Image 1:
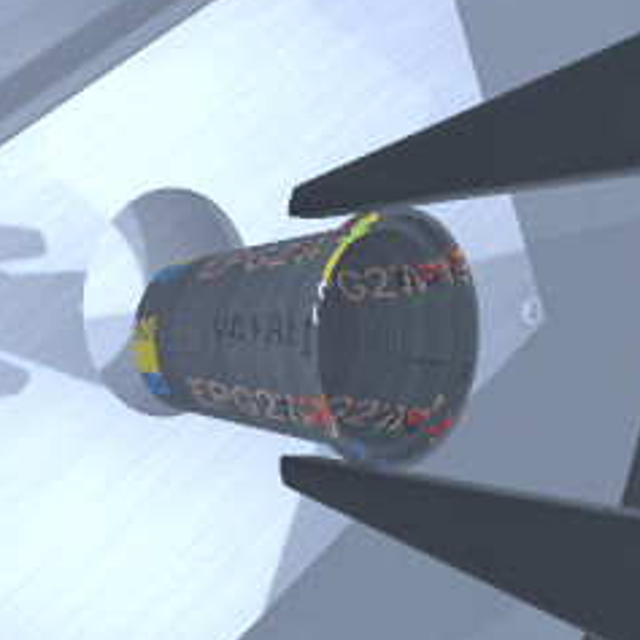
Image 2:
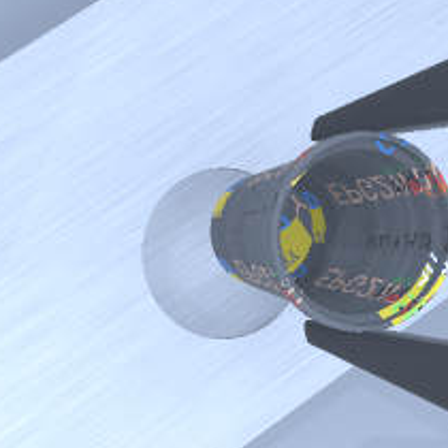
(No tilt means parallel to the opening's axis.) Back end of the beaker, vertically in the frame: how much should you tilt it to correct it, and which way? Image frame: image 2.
2°, up
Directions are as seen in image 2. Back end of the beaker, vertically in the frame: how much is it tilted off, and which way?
2°, down
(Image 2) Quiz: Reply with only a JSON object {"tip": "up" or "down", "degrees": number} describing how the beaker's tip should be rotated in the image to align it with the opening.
{"tip": "down", "degrees": 2}
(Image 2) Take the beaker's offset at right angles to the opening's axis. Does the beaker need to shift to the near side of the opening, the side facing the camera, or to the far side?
near
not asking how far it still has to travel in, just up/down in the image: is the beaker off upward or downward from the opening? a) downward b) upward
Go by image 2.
b
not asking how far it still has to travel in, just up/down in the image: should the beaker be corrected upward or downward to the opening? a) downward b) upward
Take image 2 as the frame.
a
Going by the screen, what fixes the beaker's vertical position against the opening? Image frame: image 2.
Bring it lower
